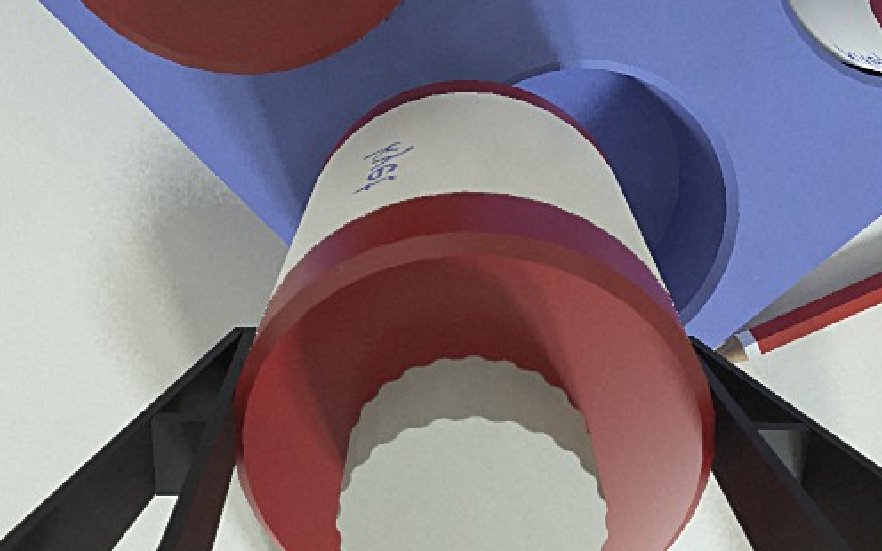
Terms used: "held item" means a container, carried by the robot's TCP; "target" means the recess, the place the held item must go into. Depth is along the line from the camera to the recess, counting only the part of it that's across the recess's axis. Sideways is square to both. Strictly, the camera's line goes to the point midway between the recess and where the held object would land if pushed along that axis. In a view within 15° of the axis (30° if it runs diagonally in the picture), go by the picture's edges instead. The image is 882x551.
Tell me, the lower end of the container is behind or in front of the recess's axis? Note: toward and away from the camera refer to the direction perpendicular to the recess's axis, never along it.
In front
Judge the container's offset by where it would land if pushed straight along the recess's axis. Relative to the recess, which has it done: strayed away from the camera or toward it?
toward
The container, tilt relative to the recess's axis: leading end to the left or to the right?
Right
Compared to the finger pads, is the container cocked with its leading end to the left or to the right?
Right
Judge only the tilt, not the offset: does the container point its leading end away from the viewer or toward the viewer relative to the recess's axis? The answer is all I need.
Toward
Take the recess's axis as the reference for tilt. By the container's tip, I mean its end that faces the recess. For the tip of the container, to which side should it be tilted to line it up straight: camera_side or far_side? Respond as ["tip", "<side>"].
["tip", "far_side"]
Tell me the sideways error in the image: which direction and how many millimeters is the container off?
Left, 20.2 mm
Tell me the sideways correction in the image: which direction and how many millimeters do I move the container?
Right, 20.2 mm
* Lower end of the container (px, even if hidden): [465, 227]
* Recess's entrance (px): [577, 224]
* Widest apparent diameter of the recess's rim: 312 px
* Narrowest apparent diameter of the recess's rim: 287 px
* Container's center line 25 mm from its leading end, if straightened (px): [480, 271]
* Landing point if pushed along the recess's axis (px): [462, 219]
